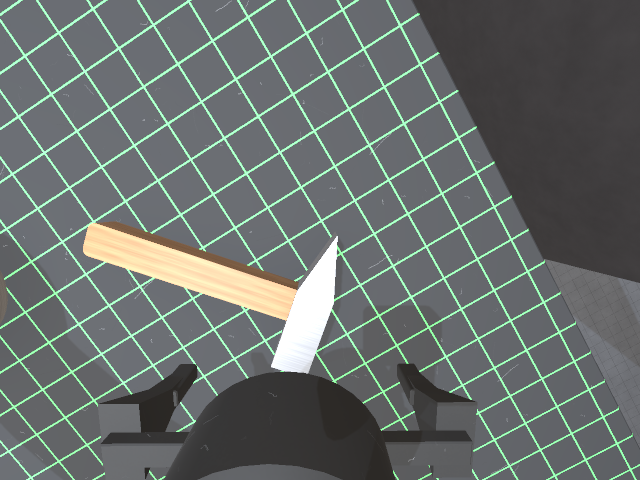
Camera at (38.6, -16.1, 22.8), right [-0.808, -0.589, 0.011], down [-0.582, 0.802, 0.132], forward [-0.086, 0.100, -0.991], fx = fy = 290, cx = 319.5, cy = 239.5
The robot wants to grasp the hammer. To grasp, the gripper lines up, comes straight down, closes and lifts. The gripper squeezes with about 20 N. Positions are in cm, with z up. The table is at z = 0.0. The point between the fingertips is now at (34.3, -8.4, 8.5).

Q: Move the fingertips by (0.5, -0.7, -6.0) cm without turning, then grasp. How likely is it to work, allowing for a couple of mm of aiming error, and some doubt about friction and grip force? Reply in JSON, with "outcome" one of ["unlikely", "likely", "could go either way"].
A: {"outcome": "could go either way"}
